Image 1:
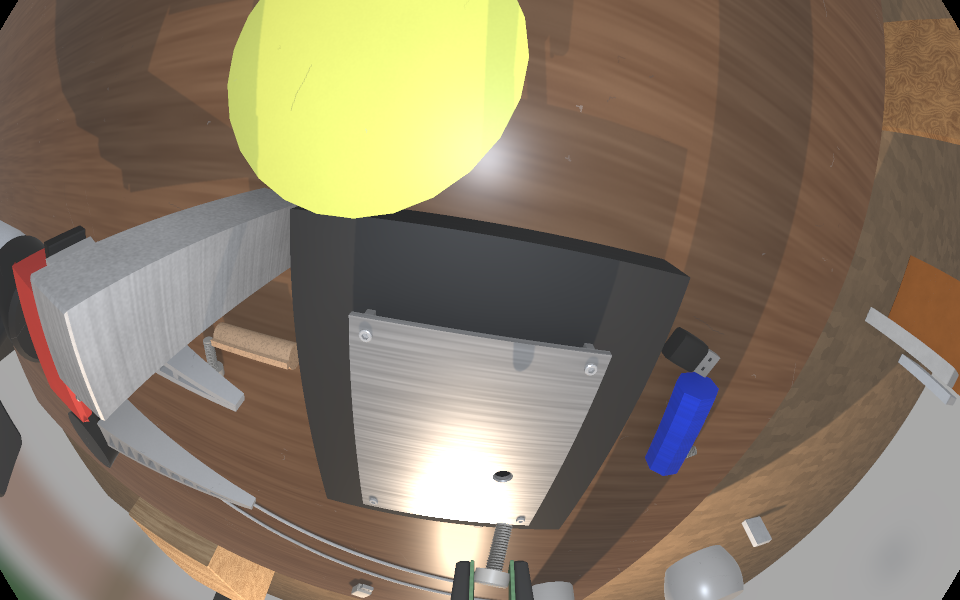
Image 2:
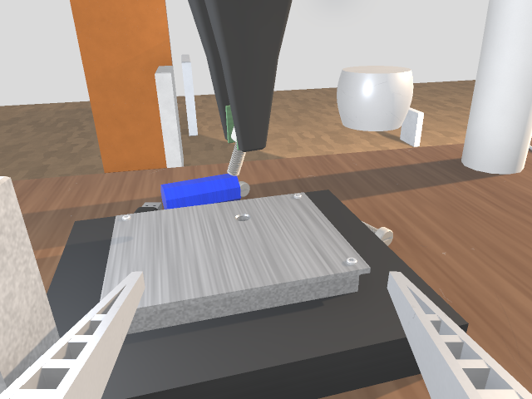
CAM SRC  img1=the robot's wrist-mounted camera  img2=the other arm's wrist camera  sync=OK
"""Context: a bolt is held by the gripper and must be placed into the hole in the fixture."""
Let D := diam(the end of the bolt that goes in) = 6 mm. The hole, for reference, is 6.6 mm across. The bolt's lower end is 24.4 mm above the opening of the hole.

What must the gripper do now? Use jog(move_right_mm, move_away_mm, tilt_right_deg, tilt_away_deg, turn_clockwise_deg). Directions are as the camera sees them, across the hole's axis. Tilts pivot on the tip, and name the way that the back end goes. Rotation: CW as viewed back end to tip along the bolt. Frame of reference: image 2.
jog(3.5, 1.6, -19, 7, 0)
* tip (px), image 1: (504, 524)
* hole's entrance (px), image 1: (502, 476)
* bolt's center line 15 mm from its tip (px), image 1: (494, 565)
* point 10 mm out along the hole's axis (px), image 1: (503, 497)
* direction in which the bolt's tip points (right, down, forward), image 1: [0.23, -0.62, 0.75]
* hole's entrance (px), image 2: (242, 217)
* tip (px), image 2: (232, 173)
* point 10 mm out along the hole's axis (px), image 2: (241, 199)
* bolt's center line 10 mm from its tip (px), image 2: (238, 154)
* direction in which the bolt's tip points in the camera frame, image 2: [-0.30, 0.82, 0.48]
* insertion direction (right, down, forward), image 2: [0.02, 0.91, 0.42]
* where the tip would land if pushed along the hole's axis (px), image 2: (235, 219)
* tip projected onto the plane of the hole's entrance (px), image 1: (502, 471)
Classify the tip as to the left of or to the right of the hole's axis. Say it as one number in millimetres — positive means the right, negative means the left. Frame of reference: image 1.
-0.1
